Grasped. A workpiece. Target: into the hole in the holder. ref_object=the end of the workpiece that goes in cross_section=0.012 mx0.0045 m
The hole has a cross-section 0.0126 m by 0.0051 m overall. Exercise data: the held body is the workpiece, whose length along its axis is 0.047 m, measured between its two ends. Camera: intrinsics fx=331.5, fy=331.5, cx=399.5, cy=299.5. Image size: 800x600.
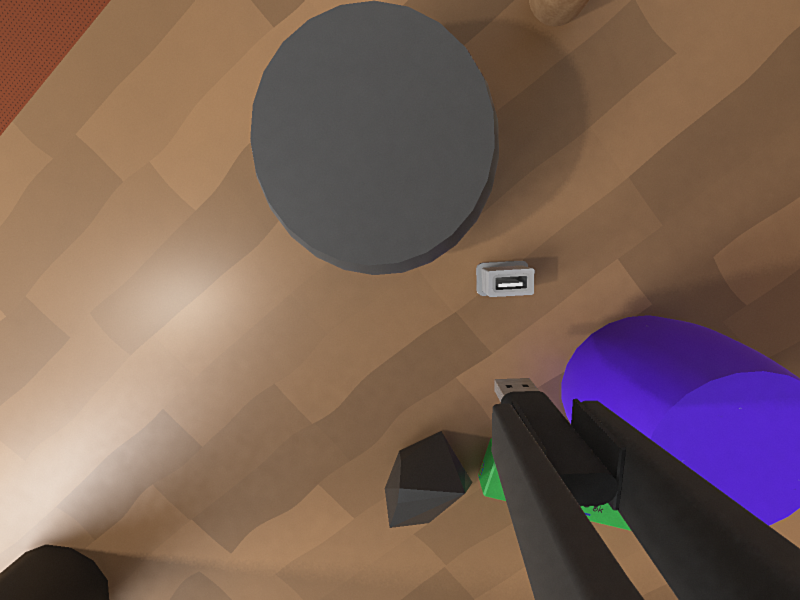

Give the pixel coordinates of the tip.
(511, 384)
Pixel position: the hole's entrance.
(511, 282)
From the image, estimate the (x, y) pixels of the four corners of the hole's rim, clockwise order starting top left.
(495, 277), (527, 275), (527, 288), (495, 290)
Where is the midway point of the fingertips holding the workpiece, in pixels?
(542, 425)
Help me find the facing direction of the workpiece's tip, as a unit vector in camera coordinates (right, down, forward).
[0.01, -0.22, 0.97]
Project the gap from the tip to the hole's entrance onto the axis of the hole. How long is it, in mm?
26.0 mm
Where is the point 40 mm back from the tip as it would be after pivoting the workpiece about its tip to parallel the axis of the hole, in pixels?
(564, 463)
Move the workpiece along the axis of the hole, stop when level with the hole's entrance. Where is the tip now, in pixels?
(493, 356)
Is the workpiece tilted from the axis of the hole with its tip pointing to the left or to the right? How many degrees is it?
Left, 1°
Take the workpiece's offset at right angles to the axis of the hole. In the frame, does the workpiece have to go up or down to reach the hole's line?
It has to go up in the frame.
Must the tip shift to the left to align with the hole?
No
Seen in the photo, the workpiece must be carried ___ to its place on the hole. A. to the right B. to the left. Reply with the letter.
A
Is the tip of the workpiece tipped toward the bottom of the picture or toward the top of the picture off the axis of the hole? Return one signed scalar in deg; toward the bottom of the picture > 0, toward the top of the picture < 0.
-1
